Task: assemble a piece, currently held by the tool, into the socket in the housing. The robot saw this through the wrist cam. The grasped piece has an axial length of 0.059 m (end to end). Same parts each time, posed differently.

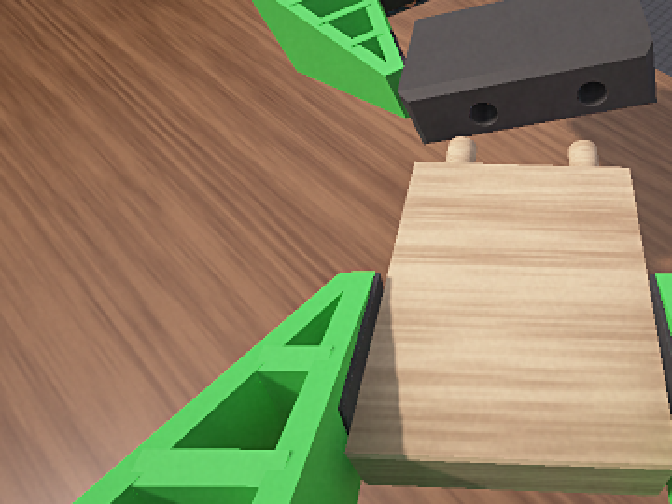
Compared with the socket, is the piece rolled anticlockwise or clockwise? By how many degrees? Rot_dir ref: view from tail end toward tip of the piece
clockwise, 13.6°

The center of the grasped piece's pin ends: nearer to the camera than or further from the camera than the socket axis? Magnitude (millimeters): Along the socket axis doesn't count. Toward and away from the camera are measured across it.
further, 0.5 mm

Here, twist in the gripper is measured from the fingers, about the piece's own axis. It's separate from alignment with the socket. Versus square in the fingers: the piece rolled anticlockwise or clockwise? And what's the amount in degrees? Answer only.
0.0°
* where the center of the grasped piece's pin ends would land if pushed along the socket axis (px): (522, 106)
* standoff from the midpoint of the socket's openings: 12.5 mm

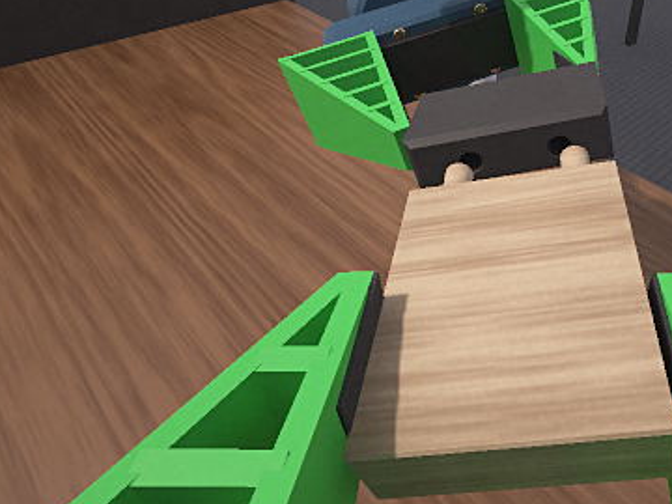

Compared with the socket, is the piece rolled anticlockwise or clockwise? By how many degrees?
clockwise, 1.8°

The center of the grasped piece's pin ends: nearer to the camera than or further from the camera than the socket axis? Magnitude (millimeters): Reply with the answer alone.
nearer, 14.1 mm

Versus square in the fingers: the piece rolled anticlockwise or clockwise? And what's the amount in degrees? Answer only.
anticlockwise, 11.0°
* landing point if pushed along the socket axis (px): (518, 105)
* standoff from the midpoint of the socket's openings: 27.4 mm

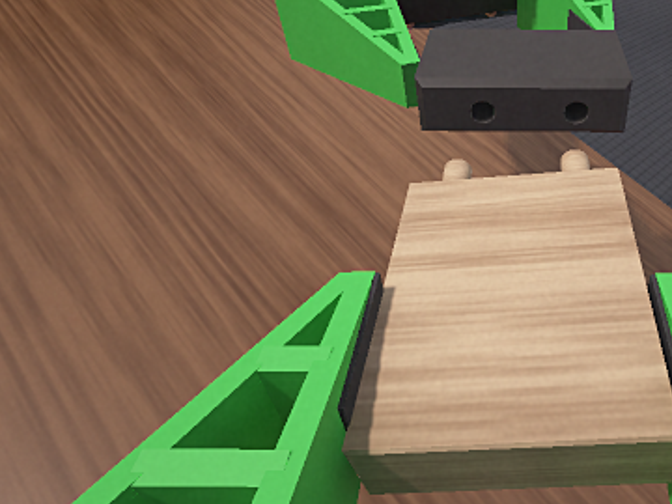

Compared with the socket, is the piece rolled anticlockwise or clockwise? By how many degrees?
anticlockwise, 6.0°

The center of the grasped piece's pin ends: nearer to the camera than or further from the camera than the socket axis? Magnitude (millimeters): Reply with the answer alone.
nearer, 5.9 mm

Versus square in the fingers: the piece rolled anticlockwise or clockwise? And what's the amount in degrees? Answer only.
anticlockwise, 6.0°
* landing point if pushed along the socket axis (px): (516, 92)
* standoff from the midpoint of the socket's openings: 29.3 mm

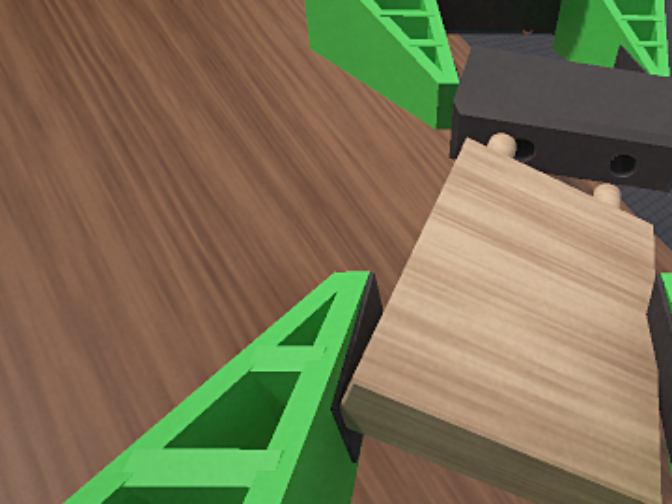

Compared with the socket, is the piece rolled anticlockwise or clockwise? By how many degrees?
clockwise, 15.7°

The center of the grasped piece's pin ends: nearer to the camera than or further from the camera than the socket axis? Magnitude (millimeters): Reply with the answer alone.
nearer, 6.7 mm

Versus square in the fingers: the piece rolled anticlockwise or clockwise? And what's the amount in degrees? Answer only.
clockwise, 23.4°
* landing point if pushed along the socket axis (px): (556, 133)
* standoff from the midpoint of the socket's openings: 12.8 mm

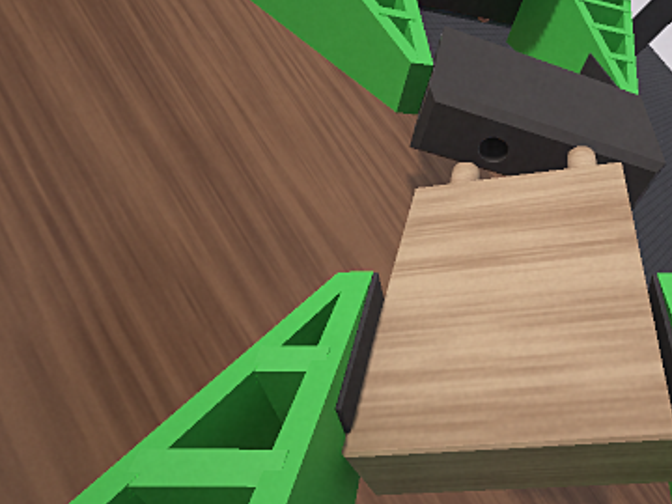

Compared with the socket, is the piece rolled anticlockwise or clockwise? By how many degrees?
anticlockwise, 32.1°

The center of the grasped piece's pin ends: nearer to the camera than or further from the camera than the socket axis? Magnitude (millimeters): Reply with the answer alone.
nearer, 4.8 mm

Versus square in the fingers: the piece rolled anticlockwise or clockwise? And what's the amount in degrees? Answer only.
anticlockwise, 11.1°
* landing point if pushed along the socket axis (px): (522, 149)
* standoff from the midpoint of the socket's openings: 4.9 mm
